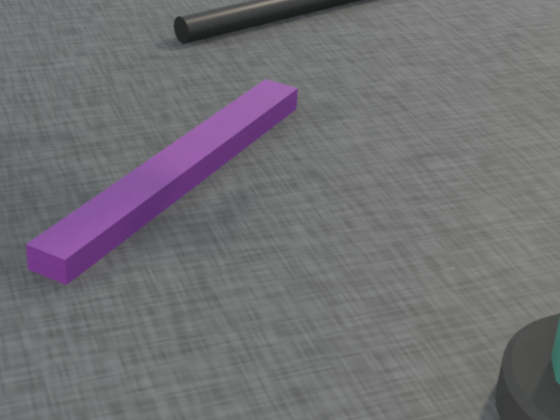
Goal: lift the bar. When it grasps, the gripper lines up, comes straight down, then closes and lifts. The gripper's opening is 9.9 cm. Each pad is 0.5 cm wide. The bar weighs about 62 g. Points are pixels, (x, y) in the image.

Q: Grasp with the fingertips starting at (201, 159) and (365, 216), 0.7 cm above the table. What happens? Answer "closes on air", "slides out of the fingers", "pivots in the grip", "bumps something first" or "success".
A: bumps something first
